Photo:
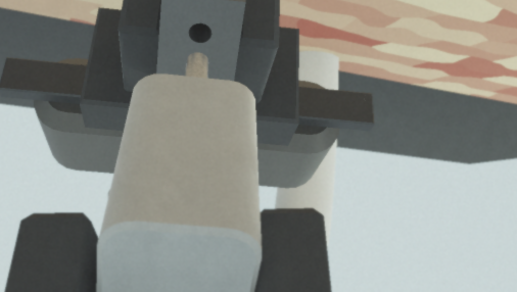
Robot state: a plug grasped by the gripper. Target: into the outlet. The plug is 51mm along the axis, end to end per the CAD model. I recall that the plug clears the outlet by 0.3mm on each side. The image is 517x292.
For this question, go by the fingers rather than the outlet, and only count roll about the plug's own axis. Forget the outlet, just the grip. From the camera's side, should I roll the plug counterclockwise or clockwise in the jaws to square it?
counterclockwise
